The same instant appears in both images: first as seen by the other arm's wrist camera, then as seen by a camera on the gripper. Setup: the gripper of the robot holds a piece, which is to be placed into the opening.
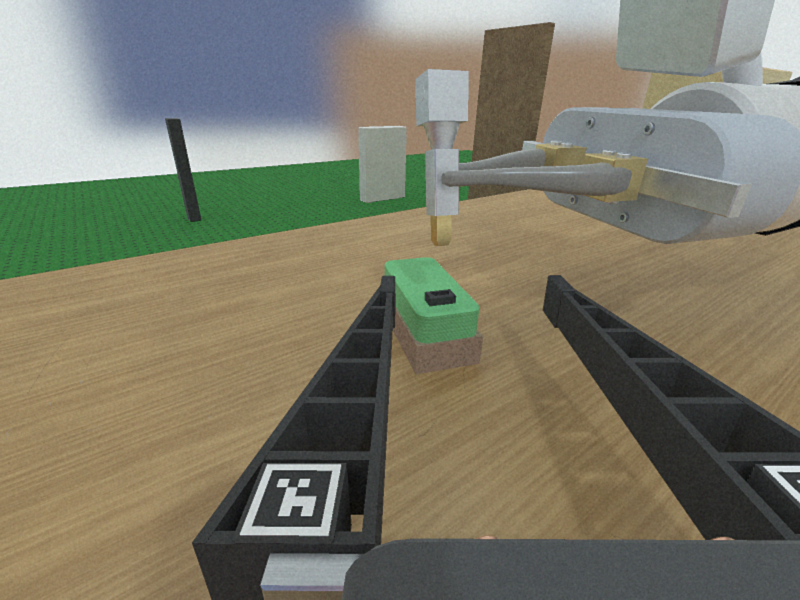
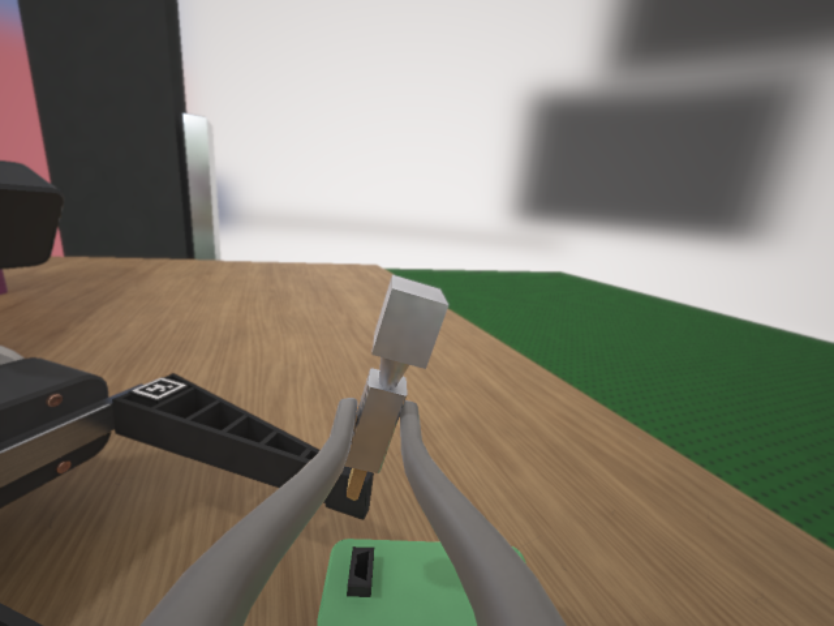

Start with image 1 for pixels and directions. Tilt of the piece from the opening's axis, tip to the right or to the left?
Right
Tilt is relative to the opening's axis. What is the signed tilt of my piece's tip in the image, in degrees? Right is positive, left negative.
5°
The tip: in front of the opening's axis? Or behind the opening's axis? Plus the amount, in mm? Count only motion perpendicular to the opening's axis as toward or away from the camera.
In front, 5 mm
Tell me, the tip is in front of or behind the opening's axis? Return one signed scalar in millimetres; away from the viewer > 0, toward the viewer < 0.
-5
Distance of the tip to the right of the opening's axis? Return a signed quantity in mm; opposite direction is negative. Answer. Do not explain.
-1
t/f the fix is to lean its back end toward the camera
true
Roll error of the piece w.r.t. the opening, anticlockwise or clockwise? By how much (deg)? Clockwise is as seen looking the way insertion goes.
Anticlockwise, 1°
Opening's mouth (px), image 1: (440, 293)
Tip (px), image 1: (442, 245)
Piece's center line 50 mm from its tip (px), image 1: (441, 119)
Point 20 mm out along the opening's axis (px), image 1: (443, 253)
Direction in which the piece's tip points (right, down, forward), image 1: [0.04, 0.96, 0.26]
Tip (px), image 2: (351, 491)
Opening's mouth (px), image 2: (361, 564)
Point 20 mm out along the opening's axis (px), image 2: (364, 513)
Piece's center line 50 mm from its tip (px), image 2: (400, 343)
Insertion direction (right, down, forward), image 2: [-0.08, 0.96, 0.27]
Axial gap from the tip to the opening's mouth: 25 mm
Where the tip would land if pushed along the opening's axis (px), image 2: (348, 556)
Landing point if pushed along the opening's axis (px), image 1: (438, 298)
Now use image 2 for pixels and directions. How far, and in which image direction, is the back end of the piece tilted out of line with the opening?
13° to the right
